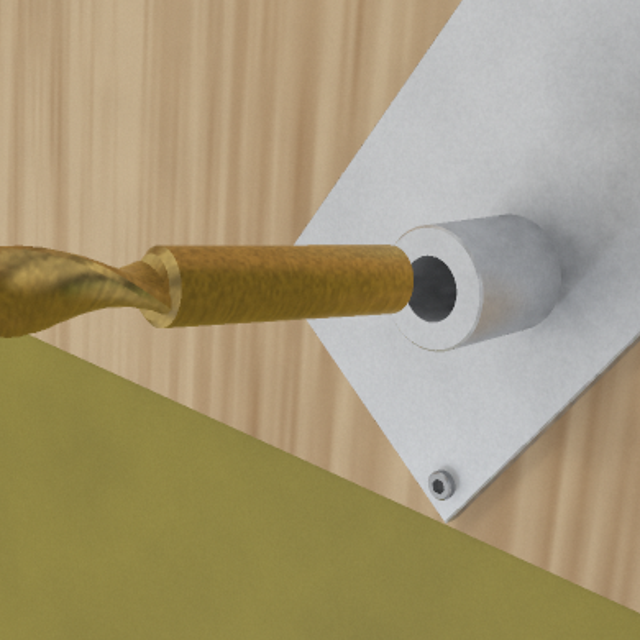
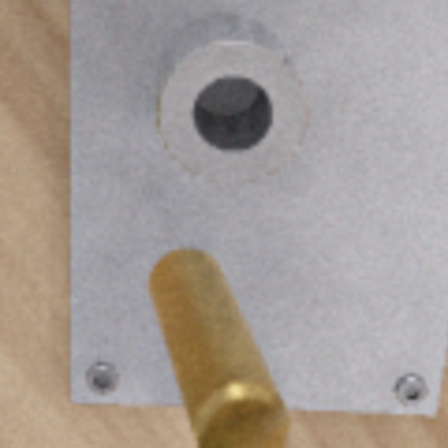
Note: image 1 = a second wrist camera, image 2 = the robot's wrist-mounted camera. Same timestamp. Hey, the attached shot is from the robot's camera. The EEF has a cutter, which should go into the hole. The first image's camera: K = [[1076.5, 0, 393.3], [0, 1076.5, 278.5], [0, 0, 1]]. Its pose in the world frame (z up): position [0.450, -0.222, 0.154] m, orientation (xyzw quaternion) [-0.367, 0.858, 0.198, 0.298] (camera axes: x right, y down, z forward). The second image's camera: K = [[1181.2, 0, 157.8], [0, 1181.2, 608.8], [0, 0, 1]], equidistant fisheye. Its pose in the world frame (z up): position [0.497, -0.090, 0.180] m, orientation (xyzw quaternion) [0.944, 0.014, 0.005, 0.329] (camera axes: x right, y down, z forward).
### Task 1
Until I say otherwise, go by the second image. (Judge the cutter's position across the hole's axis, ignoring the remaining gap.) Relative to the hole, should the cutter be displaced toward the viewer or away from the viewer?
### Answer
Toward the viewer
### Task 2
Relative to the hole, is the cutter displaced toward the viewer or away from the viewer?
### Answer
Away from the viewer
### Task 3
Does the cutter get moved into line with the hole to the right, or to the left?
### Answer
right
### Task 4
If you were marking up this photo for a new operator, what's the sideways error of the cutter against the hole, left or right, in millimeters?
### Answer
Left, 8.5 mm
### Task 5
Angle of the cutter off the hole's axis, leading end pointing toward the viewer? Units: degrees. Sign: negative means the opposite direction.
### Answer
1.2
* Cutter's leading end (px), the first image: (394, 279)
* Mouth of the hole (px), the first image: (430, 289)
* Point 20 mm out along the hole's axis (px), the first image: (341, 307)
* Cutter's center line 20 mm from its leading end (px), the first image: (270, 283)
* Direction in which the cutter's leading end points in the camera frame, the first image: [0.72, -0.02, 0.69]
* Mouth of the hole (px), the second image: (233, 114)
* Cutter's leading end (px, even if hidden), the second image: (185, 280)
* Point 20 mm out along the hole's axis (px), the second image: (242, 156)
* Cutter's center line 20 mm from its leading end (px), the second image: (214, 354)
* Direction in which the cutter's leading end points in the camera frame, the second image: [-0.13, -0.62, 0.77]
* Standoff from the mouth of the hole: 24.7 mm
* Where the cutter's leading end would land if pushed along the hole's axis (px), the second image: (181, 211)
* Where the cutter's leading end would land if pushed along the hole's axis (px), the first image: (505, 258)
